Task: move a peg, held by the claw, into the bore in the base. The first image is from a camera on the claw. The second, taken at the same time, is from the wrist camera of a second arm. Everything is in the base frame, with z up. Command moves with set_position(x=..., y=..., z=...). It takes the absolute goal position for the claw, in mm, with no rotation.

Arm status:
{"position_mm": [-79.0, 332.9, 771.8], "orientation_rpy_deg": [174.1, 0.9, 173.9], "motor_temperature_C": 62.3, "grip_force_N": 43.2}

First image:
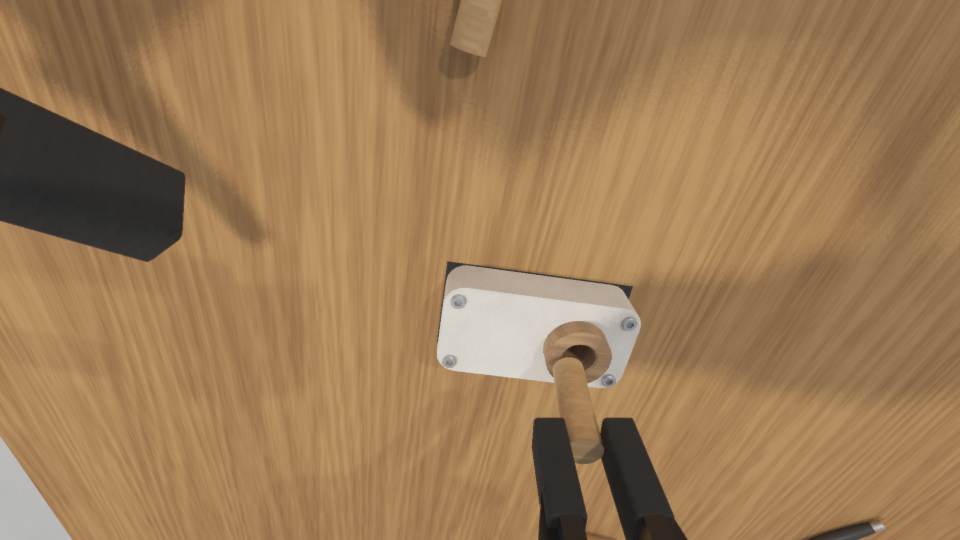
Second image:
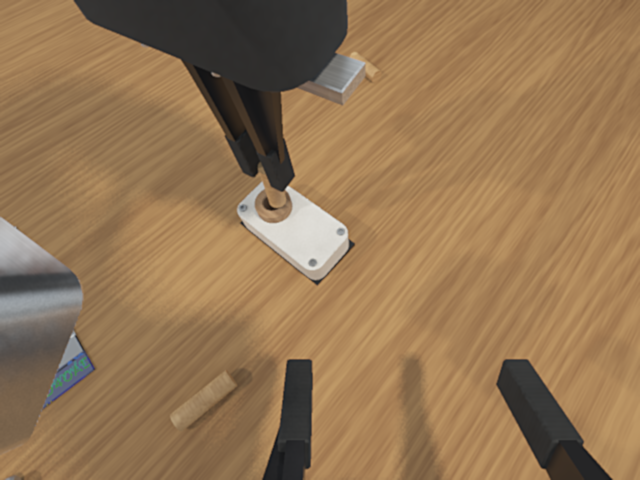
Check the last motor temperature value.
62.3 C
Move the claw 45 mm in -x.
set_position(x=-124.0, y=332.9, z=771.8)
